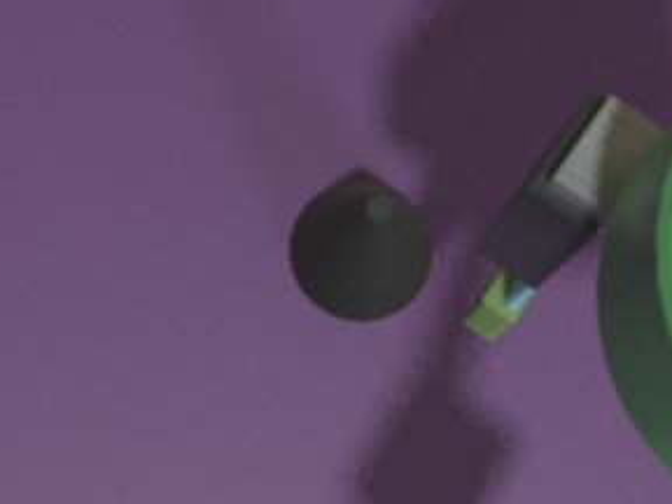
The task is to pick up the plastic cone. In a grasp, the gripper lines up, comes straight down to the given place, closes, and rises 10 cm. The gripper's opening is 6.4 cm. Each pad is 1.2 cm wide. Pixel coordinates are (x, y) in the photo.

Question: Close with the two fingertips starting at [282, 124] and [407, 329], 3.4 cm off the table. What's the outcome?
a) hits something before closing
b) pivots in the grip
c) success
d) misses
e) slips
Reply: c
